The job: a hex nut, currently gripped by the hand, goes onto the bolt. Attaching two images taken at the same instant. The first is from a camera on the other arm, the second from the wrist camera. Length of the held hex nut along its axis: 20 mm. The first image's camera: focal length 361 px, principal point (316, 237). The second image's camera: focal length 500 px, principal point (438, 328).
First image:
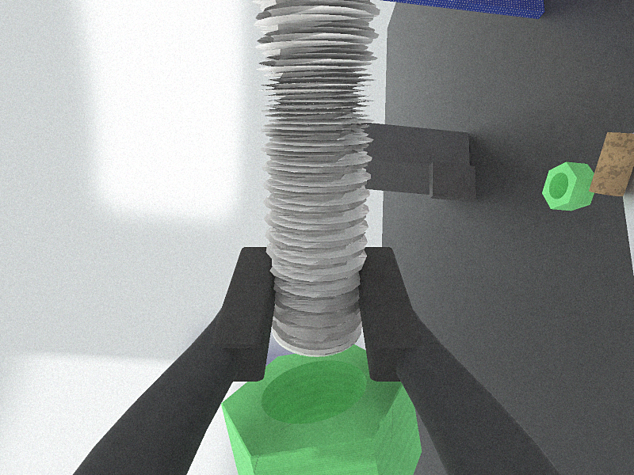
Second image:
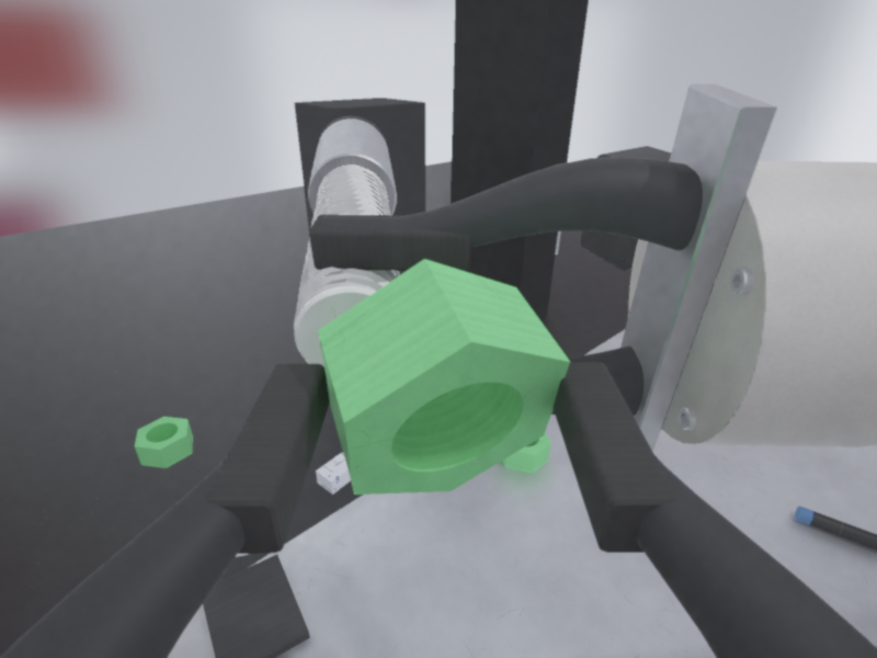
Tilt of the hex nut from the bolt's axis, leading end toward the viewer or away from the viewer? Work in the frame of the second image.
toward

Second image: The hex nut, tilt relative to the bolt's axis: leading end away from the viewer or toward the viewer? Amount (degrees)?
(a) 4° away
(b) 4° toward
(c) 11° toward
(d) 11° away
c

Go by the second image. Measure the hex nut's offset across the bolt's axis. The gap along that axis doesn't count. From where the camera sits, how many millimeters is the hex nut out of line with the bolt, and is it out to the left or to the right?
13.8 mm, to the right

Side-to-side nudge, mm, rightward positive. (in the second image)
-13.8 mm

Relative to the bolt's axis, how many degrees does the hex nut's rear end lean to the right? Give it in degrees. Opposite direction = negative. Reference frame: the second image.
13

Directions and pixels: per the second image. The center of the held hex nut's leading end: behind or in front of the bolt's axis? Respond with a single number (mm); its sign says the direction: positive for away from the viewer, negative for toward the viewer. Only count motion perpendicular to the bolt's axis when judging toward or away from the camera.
-0.5
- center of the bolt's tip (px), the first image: (316, 328)
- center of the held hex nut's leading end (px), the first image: (313, 387)
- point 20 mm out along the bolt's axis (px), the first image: (316, 388)
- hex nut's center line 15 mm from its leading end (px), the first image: (325, 445)
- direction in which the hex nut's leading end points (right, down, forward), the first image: [-0.18, -0.97, -0.14]
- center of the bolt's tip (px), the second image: (351, 337)
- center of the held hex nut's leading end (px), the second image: (420, 347)
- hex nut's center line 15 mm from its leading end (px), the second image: (448, 406)
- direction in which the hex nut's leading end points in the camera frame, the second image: [-0.35, -0.67, 0.65]
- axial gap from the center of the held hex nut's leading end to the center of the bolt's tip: 6.4 mm
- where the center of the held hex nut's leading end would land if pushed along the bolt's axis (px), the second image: (417, 329)
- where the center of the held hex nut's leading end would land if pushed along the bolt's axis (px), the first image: (313, 365)

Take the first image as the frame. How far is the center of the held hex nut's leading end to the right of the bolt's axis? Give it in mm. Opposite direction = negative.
-0.8
